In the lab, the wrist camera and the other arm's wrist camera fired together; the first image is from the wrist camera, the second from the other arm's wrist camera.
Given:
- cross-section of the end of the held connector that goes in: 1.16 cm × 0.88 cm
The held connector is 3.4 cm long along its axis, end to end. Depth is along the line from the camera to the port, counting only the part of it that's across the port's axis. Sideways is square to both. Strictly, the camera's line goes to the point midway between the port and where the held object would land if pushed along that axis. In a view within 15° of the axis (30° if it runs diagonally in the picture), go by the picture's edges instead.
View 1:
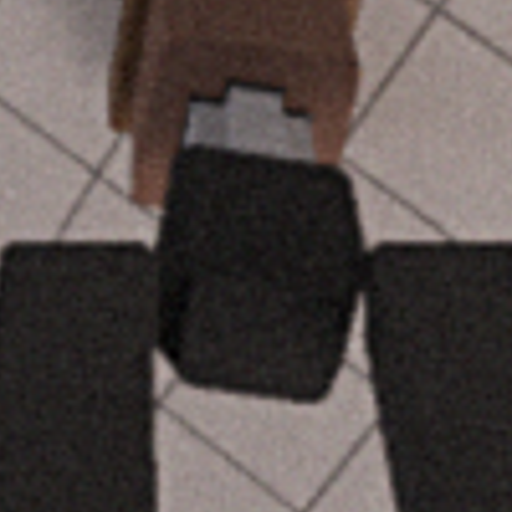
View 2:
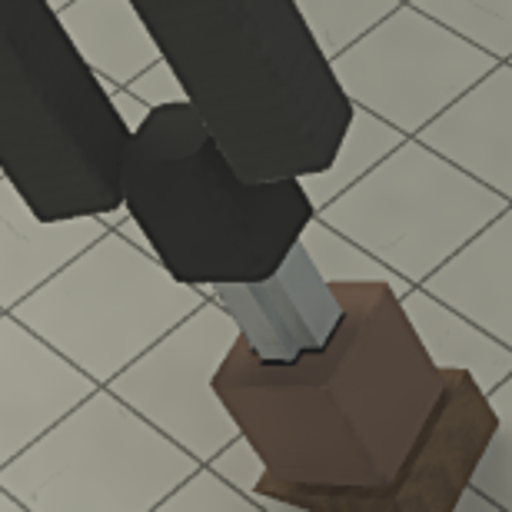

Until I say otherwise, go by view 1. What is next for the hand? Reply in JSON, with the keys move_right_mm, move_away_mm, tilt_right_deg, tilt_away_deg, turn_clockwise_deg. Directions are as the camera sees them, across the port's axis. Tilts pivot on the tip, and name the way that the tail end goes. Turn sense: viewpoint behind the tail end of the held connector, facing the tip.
{"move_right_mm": 0.0, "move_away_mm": -0.1, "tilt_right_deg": 0, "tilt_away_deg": 0, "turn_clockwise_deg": 0}
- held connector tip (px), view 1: (244, 138)
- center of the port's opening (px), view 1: (244, 136)
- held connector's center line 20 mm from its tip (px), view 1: (254, 248)
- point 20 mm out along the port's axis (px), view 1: (256, 245)
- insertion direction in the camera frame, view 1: [0.00, -0.35, 0.94]
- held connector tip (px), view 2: (297, 330)
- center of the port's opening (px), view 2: (297, 332)
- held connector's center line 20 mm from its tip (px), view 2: (226, 216)
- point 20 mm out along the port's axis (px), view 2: (226, 219)
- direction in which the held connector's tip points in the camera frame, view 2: [0.42, 0.63, 0.66]
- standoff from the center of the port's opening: 0.2 mm
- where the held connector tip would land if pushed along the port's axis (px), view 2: (297, 332)
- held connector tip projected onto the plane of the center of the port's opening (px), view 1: (244, 137)
